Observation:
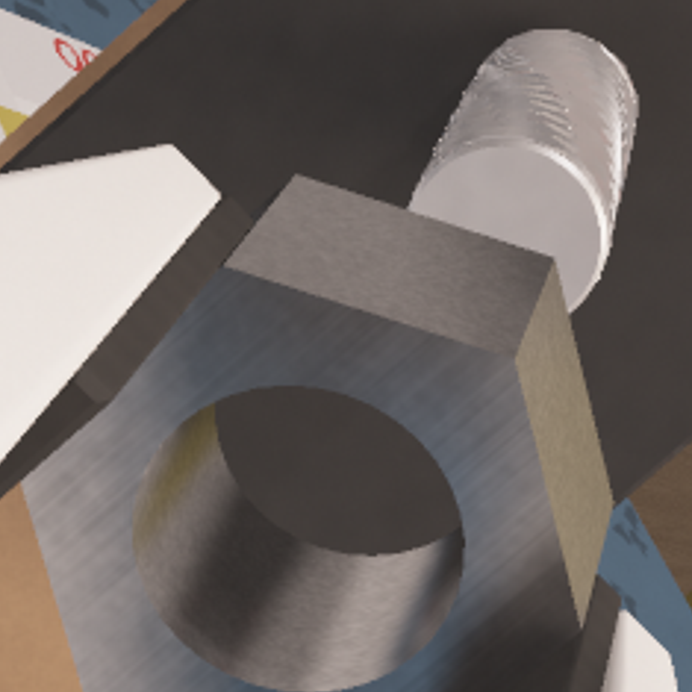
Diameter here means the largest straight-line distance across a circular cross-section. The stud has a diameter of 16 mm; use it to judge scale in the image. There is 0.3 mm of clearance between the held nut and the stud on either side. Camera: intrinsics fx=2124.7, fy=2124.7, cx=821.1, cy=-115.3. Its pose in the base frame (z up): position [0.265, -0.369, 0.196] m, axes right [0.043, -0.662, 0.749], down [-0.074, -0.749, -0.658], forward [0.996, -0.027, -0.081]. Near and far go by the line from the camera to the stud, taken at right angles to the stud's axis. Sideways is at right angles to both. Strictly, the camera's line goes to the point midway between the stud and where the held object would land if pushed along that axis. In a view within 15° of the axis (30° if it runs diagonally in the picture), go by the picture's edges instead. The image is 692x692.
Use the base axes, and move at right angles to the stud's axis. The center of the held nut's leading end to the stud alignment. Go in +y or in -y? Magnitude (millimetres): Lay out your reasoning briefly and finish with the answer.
Move right ≈ 4.1 mm, along [0.10, -0.89, 0.44]
Move away from the camera ≈ 2.0 mm, along [0.05, -0.43, -0.90]
y: 4.1 × -0.89 + 2.0 × -0.43 = -4.5 mm
Answer: -y, 4.5 mm

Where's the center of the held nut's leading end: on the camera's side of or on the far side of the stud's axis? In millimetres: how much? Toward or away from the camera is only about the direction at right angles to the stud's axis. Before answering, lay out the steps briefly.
Leading end at (362, 419), stud at (505, 239)
Gap along the axis ≈ 41.7 mm
Pushed straight on, it lands at (464, 195)
Its miss has a component of 25.6 px towards the camera
Scale that way ≈ 12.77 px/mm
Offset = 25.6 / 12.77 = 2.0 mm
Answer: camera's side, 2.0 mm

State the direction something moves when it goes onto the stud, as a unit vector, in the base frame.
[0.99, 0.11, 0.00]

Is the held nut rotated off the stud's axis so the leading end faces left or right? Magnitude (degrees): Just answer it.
right, 2°

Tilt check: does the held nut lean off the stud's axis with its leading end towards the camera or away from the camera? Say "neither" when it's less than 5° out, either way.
neither

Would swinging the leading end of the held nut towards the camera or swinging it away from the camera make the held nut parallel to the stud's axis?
away

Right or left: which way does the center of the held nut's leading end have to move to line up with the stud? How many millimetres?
right, 4.1 mm

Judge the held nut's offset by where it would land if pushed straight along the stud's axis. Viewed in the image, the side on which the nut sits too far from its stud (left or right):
Left

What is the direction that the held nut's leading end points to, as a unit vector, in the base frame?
[0.99, 0.11, 0.07]

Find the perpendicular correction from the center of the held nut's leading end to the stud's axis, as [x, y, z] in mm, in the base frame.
[0.5, -4.5, 0.0]

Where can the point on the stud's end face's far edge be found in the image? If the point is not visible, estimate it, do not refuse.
(470, 323)

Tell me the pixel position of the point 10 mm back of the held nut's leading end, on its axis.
(316, 506)

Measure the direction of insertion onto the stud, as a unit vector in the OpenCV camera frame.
[-0.03, -0.16, 0.99]

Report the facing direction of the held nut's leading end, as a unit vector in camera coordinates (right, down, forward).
[0.02, -0.20, 0.98]

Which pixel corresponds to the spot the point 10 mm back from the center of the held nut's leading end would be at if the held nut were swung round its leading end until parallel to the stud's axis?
(326, 498)

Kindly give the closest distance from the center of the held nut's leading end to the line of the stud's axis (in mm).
4.6 mm
